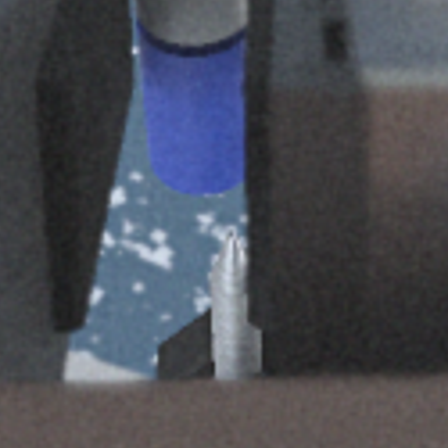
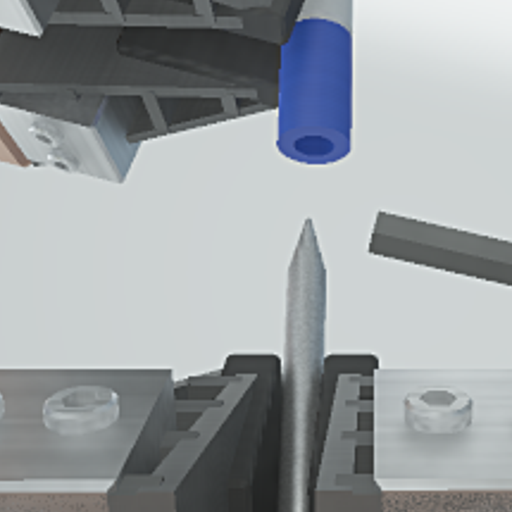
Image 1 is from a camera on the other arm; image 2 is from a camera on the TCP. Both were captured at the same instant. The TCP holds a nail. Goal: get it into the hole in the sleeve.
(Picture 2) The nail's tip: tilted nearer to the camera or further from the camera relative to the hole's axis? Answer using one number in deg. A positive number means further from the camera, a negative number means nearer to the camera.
0.0

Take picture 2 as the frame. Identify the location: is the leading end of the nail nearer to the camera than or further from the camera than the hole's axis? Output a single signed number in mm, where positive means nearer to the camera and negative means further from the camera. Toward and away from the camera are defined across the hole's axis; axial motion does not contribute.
1.9

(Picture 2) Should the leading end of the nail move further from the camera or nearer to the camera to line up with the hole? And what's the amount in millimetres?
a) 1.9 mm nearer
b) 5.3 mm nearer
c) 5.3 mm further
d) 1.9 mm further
d

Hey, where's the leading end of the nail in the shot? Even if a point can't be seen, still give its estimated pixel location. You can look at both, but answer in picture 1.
(231, 233)

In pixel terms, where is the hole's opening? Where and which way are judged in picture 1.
(205, 148)

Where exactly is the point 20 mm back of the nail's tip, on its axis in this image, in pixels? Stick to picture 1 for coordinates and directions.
(237, 357)

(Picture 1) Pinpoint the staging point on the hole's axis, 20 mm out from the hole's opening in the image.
(213, 286)

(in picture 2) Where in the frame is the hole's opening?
(314, 146)

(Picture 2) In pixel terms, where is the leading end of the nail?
(308, 219)

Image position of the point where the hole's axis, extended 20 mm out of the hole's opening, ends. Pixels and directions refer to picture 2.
(309, 290)

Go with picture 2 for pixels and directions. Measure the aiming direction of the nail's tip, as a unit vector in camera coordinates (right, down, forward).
[-0.01, -0.93, 0.38]

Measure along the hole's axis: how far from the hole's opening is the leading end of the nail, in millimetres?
11.5 mm

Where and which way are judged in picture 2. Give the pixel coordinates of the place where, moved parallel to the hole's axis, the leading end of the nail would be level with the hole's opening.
(311, 138)

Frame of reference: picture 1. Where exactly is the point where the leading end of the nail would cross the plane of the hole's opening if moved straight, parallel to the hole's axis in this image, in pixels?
(227, 150)
